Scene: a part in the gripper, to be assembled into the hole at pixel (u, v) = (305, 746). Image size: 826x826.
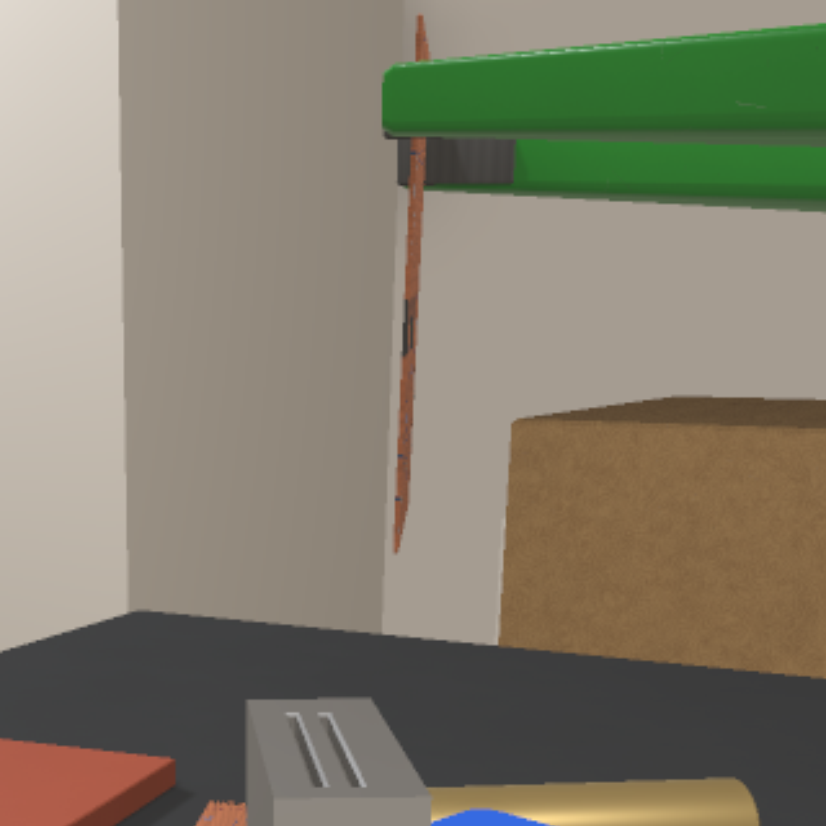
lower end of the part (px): x=401, y=527
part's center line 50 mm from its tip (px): x=414, y=255
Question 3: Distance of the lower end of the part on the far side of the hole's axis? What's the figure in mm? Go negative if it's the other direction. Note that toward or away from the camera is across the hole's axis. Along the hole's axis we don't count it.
8.4
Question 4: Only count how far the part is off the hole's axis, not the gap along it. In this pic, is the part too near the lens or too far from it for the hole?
Too far
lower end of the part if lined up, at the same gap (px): x=309, y=530
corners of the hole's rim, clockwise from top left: x=288, y=713, x=296, y=713, x=324, y=785, x=315, y=785
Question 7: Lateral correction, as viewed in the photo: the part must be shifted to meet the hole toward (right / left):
Left
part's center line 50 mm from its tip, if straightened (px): x=411, y=256
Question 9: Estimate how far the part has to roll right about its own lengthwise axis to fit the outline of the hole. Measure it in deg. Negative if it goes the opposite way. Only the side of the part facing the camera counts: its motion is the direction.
12
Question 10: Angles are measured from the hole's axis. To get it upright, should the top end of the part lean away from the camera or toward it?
away
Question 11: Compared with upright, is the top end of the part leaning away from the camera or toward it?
toward
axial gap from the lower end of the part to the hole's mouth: 42.8 mm
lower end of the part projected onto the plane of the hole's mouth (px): x=393, y=738
